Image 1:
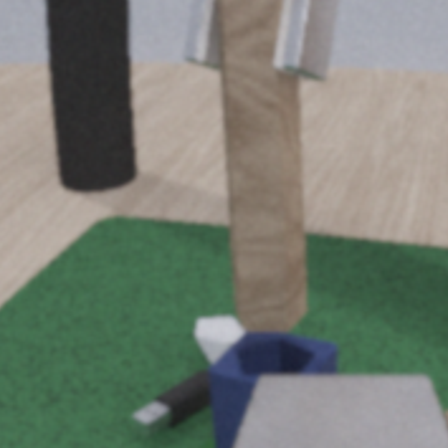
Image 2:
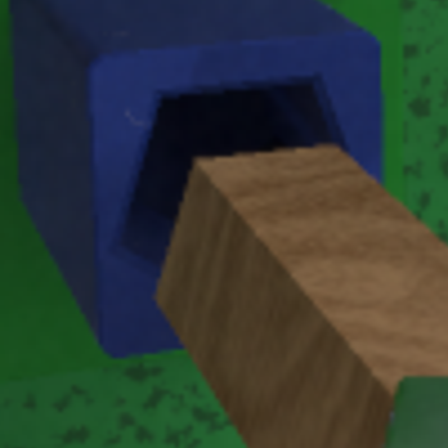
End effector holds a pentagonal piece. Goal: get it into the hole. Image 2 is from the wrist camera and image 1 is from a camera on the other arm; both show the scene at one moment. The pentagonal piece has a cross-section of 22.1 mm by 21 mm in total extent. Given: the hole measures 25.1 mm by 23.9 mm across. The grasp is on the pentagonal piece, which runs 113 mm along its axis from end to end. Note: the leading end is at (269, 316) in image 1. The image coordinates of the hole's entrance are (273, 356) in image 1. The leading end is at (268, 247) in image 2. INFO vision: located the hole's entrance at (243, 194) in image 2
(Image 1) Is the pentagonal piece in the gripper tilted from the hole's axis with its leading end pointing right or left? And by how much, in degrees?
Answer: 1° right
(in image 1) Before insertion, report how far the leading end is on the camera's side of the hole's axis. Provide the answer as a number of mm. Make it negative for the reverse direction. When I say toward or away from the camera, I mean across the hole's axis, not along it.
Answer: -1.5
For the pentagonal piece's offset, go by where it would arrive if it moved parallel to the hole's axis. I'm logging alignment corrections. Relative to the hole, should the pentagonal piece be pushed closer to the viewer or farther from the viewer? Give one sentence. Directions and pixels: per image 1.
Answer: It should be pushed closer to the viewer.
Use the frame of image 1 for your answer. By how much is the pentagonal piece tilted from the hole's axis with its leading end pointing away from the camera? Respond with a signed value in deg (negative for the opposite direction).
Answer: 0
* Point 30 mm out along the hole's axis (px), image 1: (270, 268)
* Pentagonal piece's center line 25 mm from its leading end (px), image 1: (265, 240)
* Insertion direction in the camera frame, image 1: [0.00, 0.87, 0.50]
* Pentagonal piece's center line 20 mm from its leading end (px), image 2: (328, 318)
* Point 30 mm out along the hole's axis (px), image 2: (326, 285)
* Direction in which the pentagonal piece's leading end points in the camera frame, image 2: [-0.39, -0.19, 0.90]
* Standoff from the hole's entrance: 13.4 mm
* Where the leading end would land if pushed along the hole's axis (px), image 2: (234, 208)
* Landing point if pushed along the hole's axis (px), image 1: (270, 354)
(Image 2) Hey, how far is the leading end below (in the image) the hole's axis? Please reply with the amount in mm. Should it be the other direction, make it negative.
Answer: 1.4
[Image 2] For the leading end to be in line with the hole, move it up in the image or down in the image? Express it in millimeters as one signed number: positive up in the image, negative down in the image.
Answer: 1.4
